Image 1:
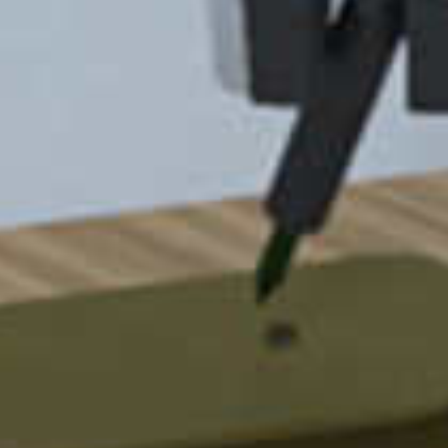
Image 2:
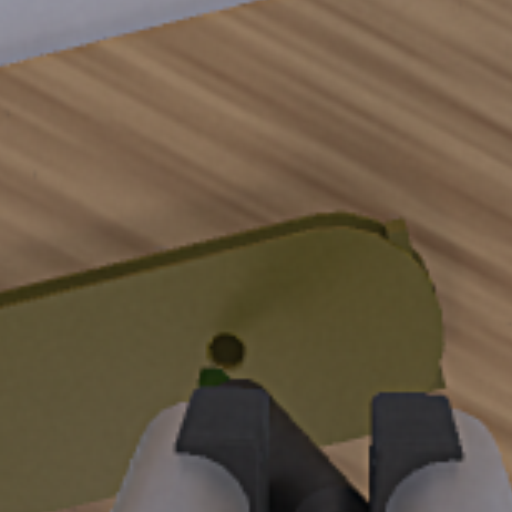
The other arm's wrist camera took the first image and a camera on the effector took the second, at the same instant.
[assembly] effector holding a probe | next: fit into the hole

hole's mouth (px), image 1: (280, 334)
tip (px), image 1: (258, 304)
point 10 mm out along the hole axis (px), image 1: (277, 286)
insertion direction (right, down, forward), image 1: [0.07, 0.75, 0.66]
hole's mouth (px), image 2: (226, 352)
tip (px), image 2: (202, 370)
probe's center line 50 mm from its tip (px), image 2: (306, 497)
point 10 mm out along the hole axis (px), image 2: (221, 371)
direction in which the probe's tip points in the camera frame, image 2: [-0.30, -0.15, 0.94]
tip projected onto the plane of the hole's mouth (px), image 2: (207, 356)
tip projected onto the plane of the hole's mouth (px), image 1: (260, 337)
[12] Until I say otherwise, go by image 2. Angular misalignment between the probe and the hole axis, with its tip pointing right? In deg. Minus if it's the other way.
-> -17.6
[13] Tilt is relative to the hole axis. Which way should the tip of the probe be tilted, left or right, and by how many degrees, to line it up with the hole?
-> Right, 17.6 degrees
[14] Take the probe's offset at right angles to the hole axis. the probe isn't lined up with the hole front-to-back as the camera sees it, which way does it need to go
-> forward, toward the camera
